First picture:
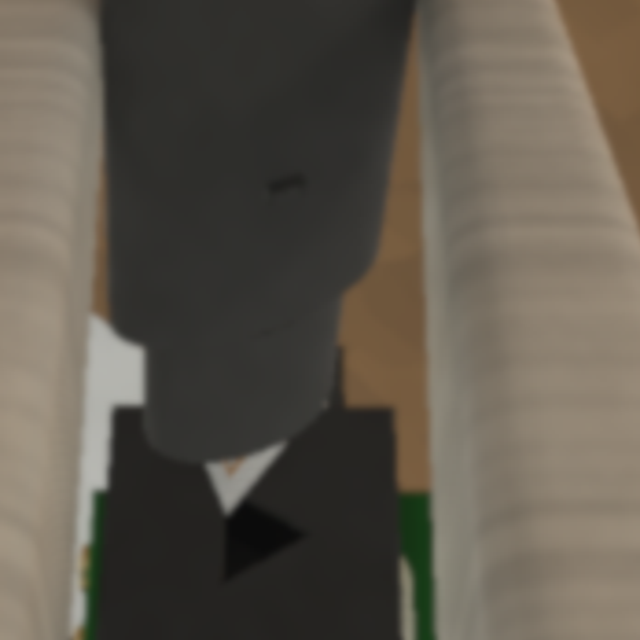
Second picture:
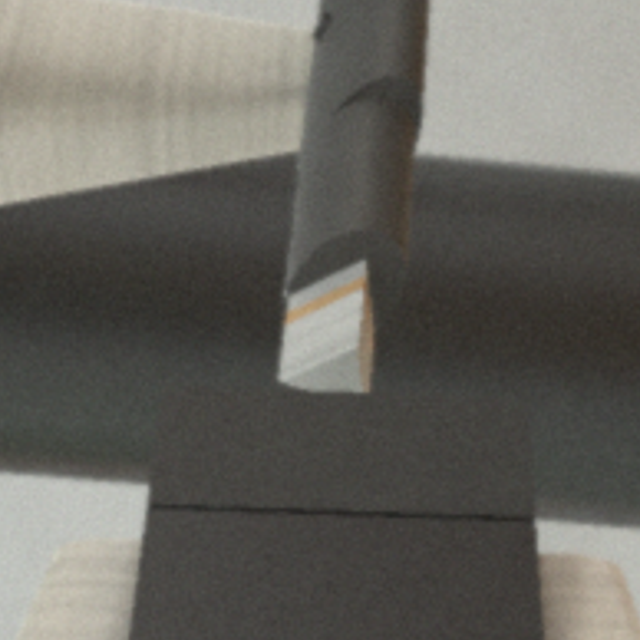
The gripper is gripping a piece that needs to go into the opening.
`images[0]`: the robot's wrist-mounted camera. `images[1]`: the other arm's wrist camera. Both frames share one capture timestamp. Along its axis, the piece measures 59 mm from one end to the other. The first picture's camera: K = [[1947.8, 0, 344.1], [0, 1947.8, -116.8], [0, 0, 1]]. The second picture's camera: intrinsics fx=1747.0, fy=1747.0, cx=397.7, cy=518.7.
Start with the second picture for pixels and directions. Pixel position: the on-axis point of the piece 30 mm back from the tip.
(364, 83)

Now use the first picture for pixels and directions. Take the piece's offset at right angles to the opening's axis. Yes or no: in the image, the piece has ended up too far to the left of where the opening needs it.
Yes

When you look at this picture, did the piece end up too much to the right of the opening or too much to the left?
left

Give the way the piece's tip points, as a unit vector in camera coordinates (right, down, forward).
[-0.07, 0.69, 0.72]

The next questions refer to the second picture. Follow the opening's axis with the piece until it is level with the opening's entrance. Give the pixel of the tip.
(328, 527)

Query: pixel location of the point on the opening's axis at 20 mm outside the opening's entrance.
(350, 281)

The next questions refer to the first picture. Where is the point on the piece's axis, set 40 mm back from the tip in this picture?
(261, 63)

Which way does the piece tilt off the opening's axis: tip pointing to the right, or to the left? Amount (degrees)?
Left, 1.9°

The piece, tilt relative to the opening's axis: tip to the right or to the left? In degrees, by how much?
Left, 1.9°

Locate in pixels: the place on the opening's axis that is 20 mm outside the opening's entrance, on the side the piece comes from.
(253, 393)

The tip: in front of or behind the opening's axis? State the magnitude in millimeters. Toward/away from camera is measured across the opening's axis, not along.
In front, 0.7 mm

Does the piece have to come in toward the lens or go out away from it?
out

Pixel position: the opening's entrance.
(251, 532)

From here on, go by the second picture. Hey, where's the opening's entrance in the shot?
(342, 514)

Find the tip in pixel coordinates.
(334, 380)

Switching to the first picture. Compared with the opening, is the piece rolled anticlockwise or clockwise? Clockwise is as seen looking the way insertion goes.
Anticlockwise

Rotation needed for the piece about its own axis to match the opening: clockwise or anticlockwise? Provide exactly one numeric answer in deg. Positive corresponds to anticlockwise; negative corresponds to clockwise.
-23.1

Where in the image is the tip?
(234, 464)

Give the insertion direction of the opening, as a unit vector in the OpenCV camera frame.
[-0.04, 0.66, 0.75]

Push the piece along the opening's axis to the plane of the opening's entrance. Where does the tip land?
(235, 543)

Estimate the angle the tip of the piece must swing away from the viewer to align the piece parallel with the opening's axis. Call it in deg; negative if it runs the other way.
2.4

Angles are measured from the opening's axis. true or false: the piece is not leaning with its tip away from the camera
true

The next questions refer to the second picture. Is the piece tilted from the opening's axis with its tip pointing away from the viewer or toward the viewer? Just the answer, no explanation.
Away

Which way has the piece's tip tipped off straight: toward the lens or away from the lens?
Away from the lens, by 1.9°.

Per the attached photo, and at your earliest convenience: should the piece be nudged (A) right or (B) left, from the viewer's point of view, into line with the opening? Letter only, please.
A

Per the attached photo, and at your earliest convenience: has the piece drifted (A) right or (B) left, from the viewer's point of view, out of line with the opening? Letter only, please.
B
